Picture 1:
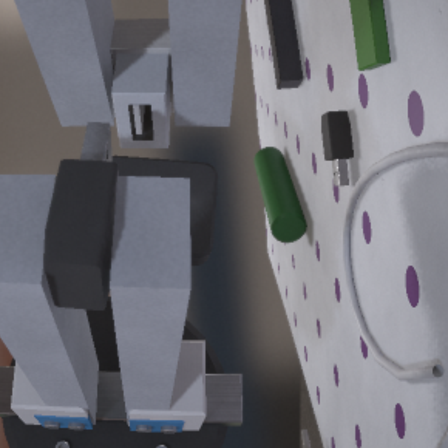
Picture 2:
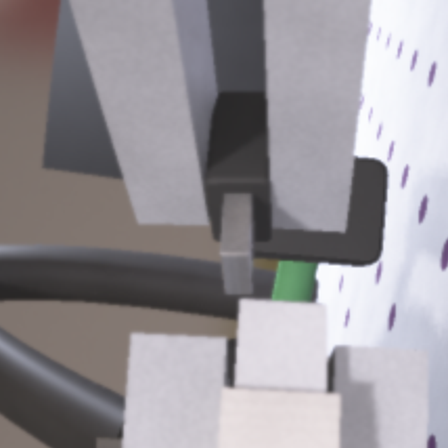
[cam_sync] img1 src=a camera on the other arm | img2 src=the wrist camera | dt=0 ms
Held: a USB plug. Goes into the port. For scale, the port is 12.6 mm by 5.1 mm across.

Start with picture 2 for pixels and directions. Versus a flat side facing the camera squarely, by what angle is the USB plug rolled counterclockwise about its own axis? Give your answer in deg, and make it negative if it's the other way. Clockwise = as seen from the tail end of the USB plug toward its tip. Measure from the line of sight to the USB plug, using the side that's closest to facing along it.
-4.8
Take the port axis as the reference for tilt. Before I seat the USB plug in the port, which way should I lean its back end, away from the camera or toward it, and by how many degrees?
Toward the camera, by 4.3 degrees.
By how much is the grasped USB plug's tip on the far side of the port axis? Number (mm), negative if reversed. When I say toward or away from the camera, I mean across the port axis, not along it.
9
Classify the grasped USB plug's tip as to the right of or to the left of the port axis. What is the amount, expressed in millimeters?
Left, 7 mm
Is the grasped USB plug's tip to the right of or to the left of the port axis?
Left
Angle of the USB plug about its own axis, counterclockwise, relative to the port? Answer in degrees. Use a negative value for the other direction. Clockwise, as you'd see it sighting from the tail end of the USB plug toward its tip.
-4.1
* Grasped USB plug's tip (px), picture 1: (100, 142)
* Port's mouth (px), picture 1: (141, 123)
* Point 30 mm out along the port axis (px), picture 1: (131, 239)
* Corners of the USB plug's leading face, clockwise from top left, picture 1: (87, 120), (110, 122), (112, 163), (91, 161)
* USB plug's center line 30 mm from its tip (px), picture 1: (78, 271)
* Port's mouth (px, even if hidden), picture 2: (279, 329)
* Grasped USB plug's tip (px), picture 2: (236, 275)
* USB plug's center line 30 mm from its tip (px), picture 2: (244, 134)
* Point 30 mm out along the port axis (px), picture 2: (286, 157)
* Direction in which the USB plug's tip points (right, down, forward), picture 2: [-0.02, 0.93, -0.37]
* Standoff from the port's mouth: 13 mm
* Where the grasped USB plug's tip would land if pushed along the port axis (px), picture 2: (231, 349)
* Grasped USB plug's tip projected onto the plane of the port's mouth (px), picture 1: (107, 96)
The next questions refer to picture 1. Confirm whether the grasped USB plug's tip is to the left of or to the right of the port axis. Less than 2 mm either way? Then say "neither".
Left
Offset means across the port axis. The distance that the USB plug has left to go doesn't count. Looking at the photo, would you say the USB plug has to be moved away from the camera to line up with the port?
Yes
